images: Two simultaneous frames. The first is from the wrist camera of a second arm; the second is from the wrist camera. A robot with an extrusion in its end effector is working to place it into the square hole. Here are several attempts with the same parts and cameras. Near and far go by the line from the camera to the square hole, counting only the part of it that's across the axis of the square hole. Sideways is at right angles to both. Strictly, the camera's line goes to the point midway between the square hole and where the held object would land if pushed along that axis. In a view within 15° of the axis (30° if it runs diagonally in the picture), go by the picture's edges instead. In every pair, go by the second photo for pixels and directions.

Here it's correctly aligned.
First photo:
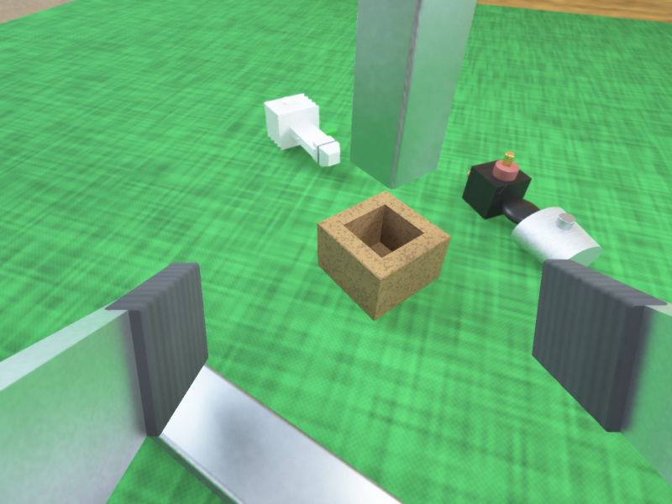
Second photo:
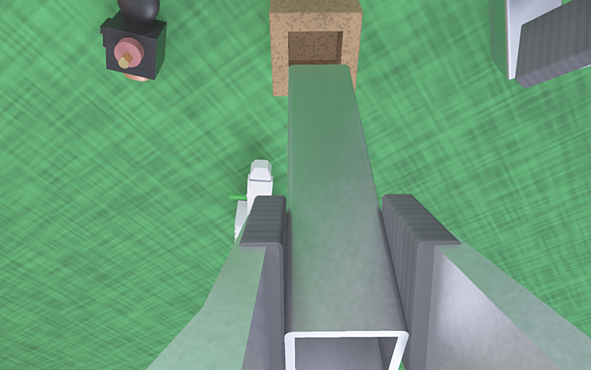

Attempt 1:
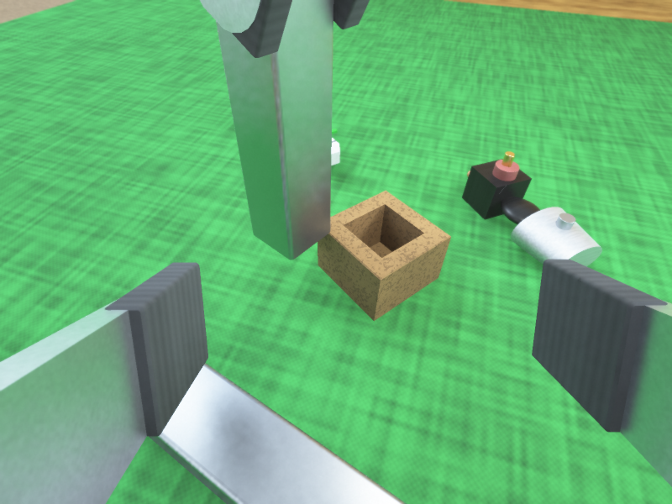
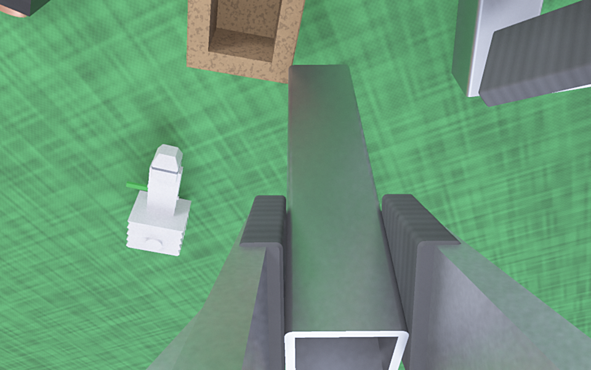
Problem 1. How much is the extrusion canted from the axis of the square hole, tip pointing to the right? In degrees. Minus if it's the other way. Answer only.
0.0
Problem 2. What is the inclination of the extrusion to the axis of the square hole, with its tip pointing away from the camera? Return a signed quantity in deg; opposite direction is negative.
0.0
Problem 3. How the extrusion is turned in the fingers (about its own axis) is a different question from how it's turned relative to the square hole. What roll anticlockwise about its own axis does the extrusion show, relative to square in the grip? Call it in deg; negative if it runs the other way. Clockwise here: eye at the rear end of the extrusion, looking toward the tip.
0.0
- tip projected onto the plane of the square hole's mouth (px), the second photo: (318, 91)
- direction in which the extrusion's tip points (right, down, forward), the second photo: [-0.01, -0.66, 0.75]
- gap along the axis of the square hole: 0.0003 m

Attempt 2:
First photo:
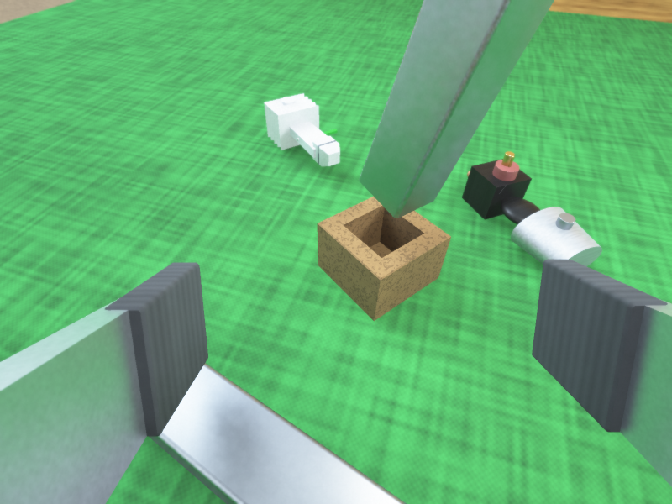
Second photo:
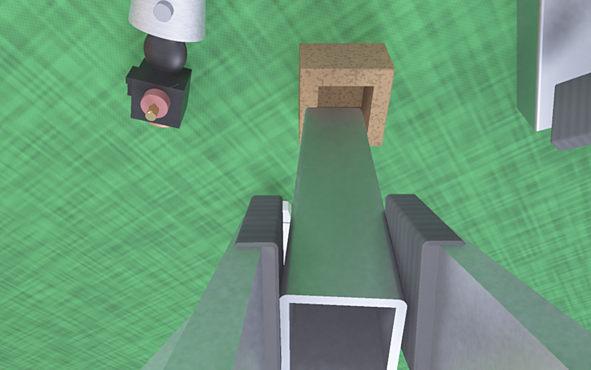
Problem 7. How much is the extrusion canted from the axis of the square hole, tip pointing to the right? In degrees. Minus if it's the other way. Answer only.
1.6
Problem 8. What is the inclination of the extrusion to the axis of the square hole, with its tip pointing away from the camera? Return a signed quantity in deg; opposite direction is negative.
13.7
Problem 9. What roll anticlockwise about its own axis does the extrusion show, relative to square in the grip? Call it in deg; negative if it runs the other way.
-0.4
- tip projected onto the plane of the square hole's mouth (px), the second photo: (329, 113)
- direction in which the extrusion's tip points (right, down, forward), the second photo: [0.06, -0.47, 0.88]
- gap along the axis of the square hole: 0.0141 m

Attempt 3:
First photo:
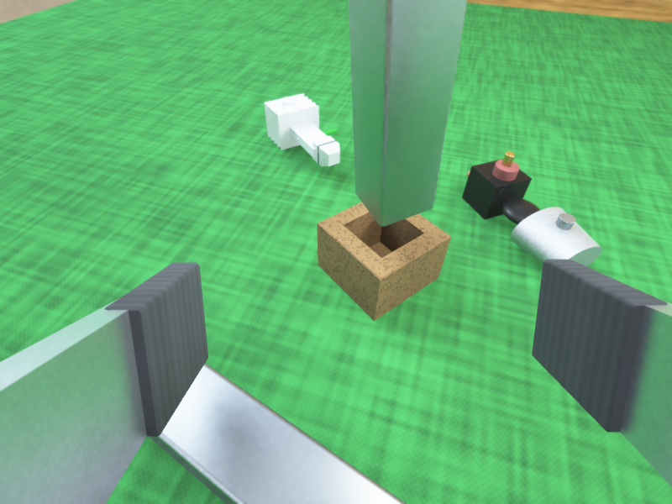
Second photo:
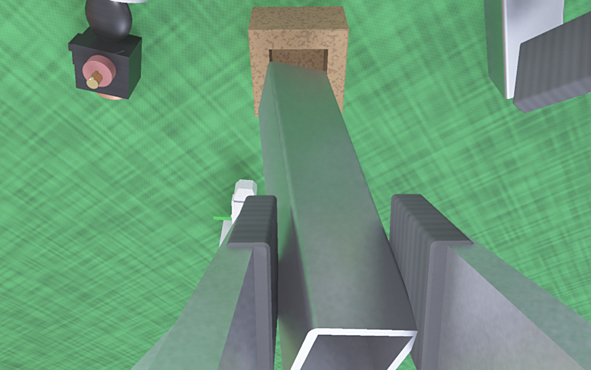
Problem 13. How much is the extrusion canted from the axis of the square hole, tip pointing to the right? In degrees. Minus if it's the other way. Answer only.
-6.3
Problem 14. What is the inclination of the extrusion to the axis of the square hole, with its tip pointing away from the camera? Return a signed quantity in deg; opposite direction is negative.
0.0
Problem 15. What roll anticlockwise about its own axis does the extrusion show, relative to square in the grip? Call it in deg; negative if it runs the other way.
-14.2
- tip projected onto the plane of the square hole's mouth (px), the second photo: (291, 76)
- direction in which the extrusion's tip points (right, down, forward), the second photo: [-0.12, -0.65, 0.75]
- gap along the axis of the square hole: 0.0123 m

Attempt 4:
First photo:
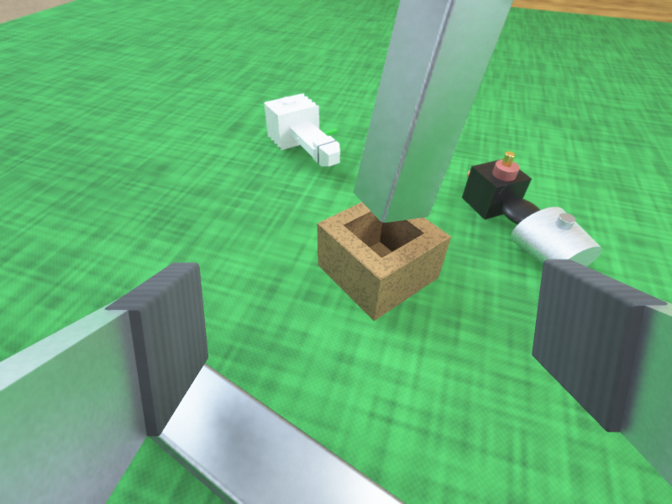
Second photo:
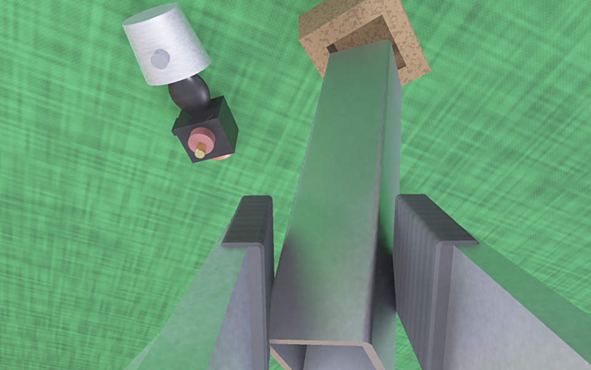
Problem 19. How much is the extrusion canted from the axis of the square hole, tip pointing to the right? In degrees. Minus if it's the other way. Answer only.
12.2
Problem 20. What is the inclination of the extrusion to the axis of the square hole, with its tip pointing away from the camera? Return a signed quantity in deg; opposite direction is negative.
-2.7
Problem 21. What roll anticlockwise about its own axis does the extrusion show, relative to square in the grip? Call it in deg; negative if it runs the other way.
20.7
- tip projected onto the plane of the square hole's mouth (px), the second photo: (362, 59)
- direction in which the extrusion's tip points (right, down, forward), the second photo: [0.18, -0.73, 0.66]
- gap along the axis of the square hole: 0.0106 m

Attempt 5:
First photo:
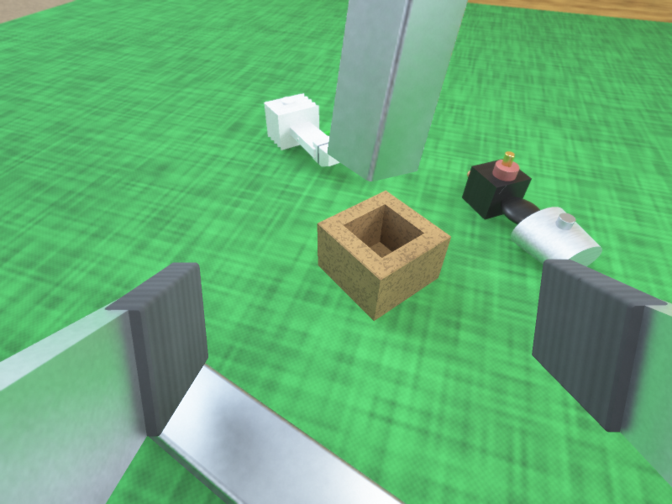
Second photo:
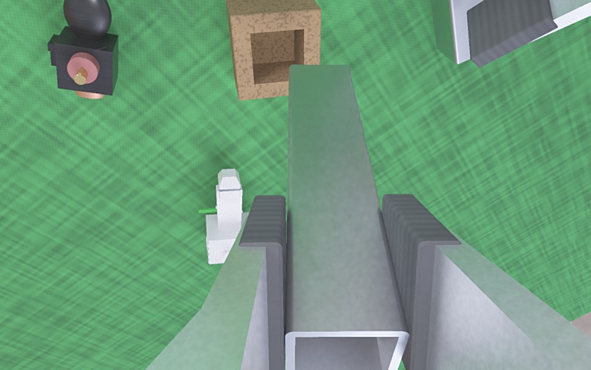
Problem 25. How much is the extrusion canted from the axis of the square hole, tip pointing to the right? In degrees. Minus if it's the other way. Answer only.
11.0
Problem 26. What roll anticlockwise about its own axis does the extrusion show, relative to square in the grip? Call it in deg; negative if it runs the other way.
-0.8
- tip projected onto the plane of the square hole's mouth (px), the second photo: (299, 57)
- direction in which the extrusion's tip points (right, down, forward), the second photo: [-0.01, -0.66, 0.75]
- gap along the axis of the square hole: 0.0307 m
